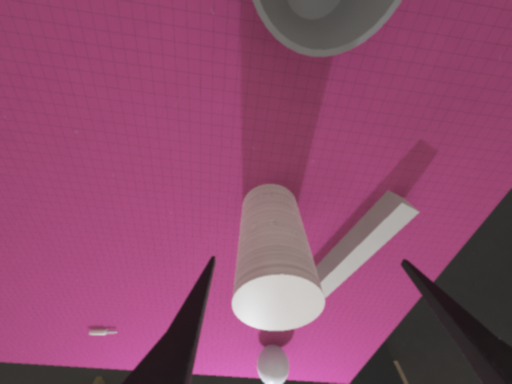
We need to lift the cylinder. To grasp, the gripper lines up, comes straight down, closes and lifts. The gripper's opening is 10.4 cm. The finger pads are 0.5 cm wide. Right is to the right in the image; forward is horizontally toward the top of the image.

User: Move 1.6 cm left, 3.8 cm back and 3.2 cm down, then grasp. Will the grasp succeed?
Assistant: Yes.

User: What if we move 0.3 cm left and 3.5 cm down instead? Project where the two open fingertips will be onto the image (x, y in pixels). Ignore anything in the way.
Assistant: [220, 219] and [367, 222]

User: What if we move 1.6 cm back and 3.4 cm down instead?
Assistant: [225, 239] and [367, 241]

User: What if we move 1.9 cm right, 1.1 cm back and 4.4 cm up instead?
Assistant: [245, 361] and [500, 365]

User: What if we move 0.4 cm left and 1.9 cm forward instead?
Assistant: [204, 232] and [406, 235]
